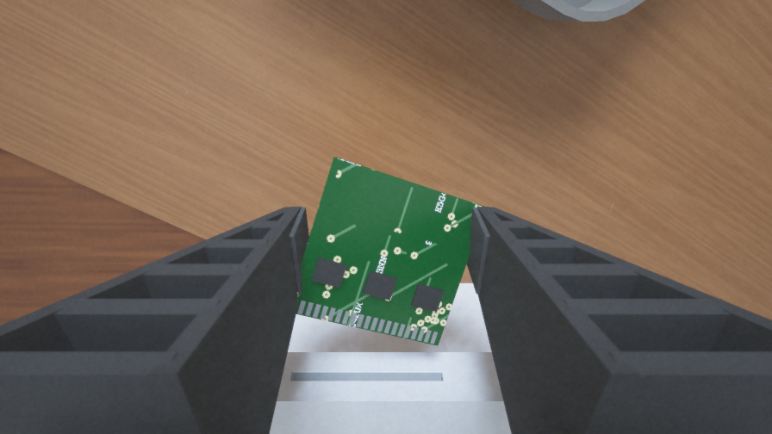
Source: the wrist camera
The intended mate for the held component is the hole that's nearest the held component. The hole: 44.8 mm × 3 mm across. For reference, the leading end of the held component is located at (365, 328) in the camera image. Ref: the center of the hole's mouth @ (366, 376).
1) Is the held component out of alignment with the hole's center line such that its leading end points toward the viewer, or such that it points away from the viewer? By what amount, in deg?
Toward, 22°
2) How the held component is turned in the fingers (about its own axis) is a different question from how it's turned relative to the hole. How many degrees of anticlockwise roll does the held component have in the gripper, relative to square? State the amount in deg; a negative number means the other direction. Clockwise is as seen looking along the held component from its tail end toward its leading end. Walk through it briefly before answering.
Across its leading end, its midline runs from (287, 311) to (436, 344)
Square in the fingers, that would run from (290, 305) to (439, 352)
So it's rolled about 12° anticlockwise
Answer: 12
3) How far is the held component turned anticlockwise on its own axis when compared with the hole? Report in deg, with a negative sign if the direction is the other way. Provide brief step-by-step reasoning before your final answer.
Across its leading end, its midline runs from (287, 311) to (436, 344)
Matched to the hole, that would run from (289, 307) to (438, 349)
So it's rolled about 8° anticlockwise
Answer: 8
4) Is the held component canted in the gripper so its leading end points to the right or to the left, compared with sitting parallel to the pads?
Left
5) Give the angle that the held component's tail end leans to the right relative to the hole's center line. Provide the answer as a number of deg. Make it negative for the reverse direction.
20
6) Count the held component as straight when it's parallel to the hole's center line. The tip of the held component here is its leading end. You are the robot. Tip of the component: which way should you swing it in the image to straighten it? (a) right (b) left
a
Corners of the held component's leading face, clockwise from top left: (287, 310), (435, 343), (437, 346), (287, 312)
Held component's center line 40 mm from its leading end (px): (411, 189)
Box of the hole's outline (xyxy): [290, 371, 443, 380]
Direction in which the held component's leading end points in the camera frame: [-0.31, 0.95, 0.09]
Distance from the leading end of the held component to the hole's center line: 0.6 mm
